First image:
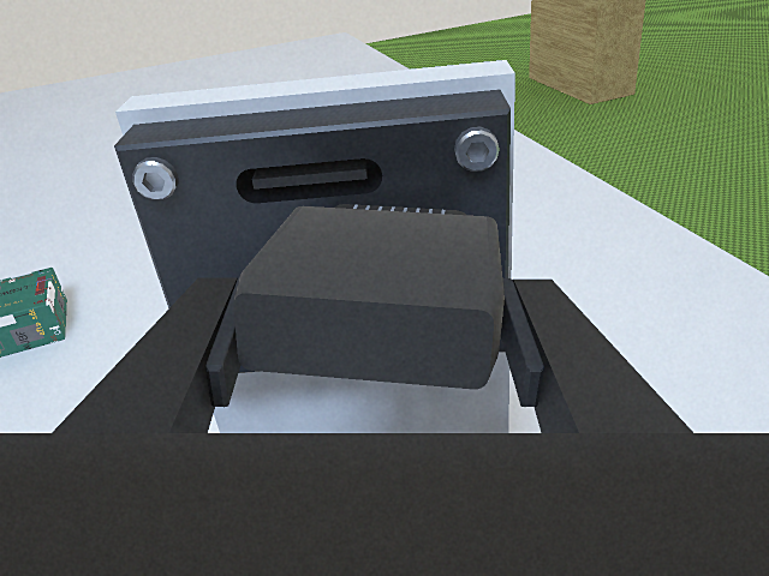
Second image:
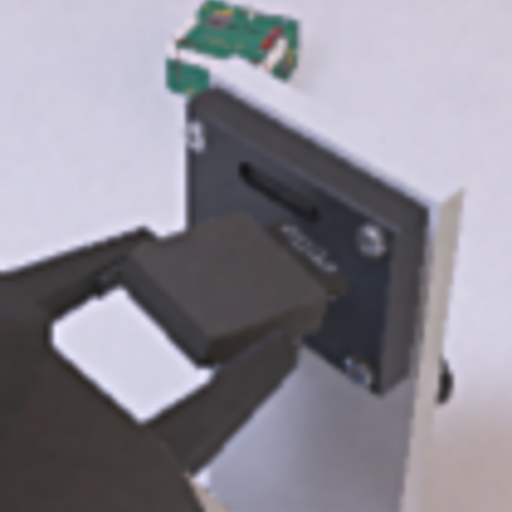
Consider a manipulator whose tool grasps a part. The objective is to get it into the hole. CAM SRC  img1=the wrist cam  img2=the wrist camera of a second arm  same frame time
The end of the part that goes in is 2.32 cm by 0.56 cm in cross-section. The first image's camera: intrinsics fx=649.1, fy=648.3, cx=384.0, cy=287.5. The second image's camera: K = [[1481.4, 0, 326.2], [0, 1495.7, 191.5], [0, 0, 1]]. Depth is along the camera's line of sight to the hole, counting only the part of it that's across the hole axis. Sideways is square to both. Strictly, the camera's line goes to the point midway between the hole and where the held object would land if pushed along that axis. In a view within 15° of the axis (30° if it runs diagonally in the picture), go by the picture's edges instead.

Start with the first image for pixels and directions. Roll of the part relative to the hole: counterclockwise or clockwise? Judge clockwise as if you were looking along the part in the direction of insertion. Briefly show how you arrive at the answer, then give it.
Across its tip, its midline runs from (330, 219) to (470, 227)
Matched to the hole, that would run from (330, 225) to (471, 220)
So it's rolled about 6° clockwise
Answer: clockwise
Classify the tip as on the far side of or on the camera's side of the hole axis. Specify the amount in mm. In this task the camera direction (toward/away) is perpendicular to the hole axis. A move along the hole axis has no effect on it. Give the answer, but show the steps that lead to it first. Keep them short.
The first image: tip at (399, 223), hole at (309, 181)
The second image: tip at (313, 256), hole at (277, 193)
Let g be the gap along the axis, d the offset away from the first image's camera, and s the offset to the right in the first image
s ≈ 15.0 mm
In the first image it looks 3.4 mm out along the axis: 0.42 g + 0.9 d - 0.15 s = 3.4
In the second image it looks 0.7 mm out along the axis: 0.81 g + 0.51 d - 0.3 s = 0.7
Solving: g = 3.5 mm, d = 4.6 mm
Answer: 4.6 mm to the far side
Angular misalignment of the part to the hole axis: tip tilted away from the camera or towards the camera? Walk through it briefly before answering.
Tip at (399, 223)
30 mm back along its center line: (373, 302)
If it were straight, that would be at (407, 336)
The difference has a component of 28.9 px towards the camera
At about 6.67 px/mm, that's 28.9 / 6.67 = 4.3 mm
Its back end leans asin(4.3 / 30) = 8° that way, so its tip points away from the camera
Answer: away
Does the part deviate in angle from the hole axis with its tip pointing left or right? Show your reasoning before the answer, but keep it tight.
Tip at (399, 223)
30 mm back along its center line: (373, 302)
If it were straight, that would be at (407, 336)
The difference has a component of 36.7 px left
At about 8.21 px/mm, that's 36.7 / 8.21 = 4.5 mm
Its back end leans asin(4.5 / 30) = 9° that way, so its tip points right
Answer: right
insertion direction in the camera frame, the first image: [-0.01, -0.55, 0.84]
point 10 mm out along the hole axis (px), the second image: (245, 213)
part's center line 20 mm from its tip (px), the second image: (241, 282)
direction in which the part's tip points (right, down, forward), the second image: [0.73, -0.24, 0.64]
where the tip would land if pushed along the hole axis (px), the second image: (324, 248)
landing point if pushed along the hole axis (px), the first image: (398, 213)
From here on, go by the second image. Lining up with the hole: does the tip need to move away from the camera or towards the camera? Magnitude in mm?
3.1 mm away
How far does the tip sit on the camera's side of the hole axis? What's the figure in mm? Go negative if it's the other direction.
3.1
